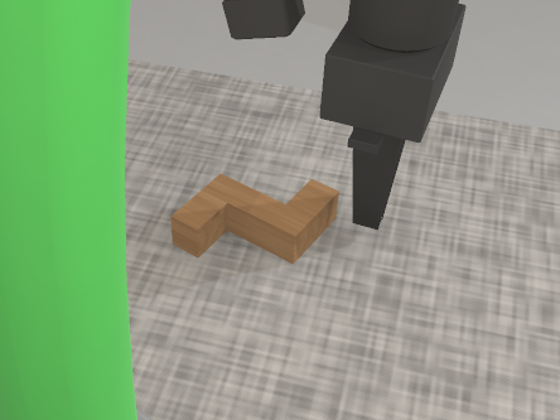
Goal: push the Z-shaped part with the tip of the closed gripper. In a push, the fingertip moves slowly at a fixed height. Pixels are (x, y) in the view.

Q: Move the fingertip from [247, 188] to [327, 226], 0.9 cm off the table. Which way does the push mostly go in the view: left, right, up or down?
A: right

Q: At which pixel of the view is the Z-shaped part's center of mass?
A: [256, 217]

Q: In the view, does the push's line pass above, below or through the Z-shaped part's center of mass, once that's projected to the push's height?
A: Above it

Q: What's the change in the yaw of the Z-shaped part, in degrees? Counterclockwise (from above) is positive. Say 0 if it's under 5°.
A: -23
